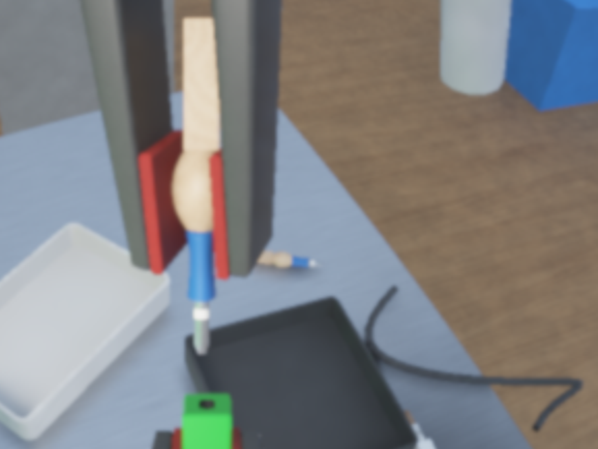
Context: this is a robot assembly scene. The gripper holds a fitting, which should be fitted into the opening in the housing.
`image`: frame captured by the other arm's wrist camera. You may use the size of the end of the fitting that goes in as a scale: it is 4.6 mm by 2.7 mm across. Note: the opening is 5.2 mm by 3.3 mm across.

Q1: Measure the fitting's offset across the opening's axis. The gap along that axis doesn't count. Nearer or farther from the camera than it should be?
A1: nearer
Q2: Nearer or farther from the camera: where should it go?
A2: farther
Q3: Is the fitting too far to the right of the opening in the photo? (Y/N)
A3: N
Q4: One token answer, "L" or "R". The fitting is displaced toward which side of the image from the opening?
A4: L
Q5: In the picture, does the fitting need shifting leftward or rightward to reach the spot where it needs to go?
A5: It needs shifting rightward.
